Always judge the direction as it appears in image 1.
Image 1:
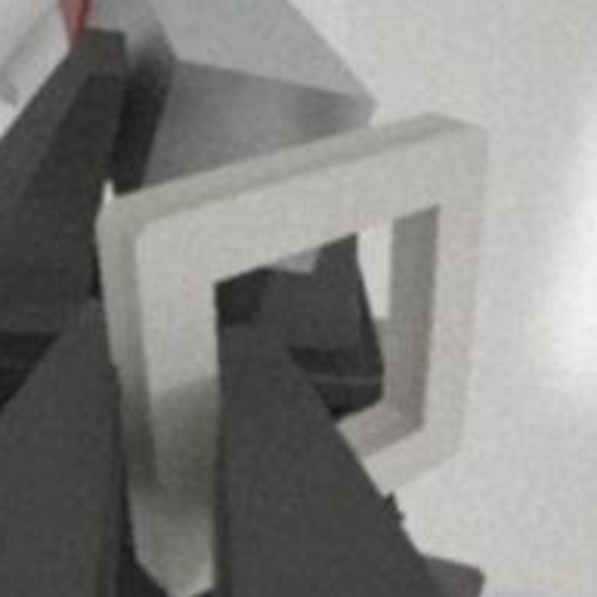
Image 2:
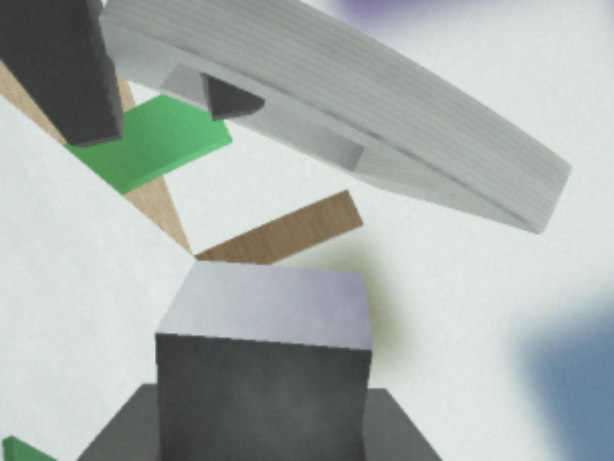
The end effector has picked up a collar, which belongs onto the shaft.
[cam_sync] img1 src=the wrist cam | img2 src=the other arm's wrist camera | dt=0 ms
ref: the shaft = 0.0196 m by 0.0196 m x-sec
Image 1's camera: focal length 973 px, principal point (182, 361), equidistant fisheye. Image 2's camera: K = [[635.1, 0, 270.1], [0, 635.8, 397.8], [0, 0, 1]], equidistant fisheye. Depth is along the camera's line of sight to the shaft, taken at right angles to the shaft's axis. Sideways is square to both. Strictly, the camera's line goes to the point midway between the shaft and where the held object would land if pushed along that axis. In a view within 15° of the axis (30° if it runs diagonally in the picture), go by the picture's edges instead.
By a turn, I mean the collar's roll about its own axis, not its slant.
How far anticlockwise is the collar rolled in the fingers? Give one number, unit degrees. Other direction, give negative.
+7
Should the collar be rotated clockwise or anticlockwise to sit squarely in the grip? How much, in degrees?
clockwise, 7°
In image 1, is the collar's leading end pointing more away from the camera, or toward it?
away
